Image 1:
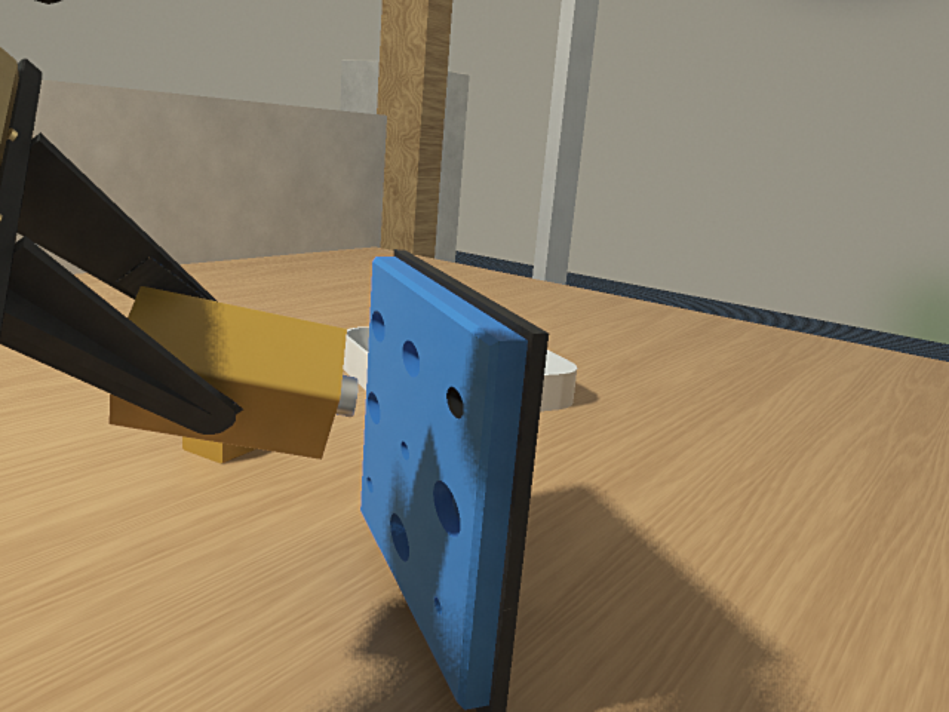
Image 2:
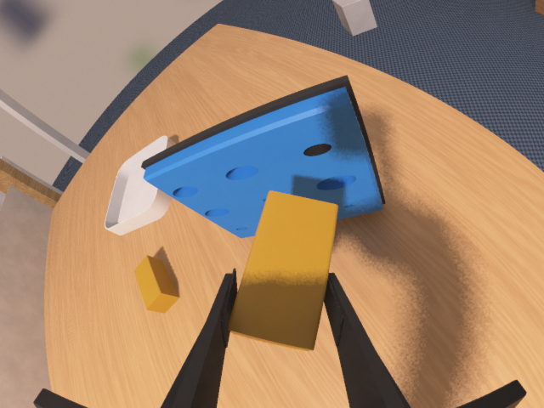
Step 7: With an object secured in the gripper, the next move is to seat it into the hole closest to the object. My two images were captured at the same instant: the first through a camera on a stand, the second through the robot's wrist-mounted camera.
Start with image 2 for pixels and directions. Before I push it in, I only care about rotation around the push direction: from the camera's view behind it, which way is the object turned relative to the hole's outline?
Clockwise

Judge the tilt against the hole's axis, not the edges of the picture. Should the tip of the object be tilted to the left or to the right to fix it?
The tip should be tilted to the left.

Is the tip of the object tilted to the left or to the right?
The tip is tilted to the right.

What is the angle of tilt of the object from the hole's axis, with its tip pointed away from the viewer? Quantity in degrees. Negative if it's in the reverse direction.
7

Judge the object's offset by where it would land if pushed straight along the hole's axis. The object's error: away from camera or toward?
Away from the camera.
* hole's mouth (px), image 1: (454, 402)
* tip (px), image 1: (355, 397)
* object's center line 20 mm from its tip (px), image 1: (289, 385)
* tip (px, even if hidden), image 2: (302, 202)
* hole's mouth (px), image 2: (317, 150)
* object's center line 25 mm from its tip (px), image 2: (292, 249)
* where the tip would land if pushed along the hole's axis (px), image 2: (299, 156)
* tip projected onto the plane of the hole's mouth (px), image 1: (443, 393)

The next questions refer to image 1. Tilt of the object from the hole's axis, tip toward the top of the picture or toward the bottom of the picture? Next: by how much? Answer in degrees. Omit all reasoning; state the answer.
down, 13°
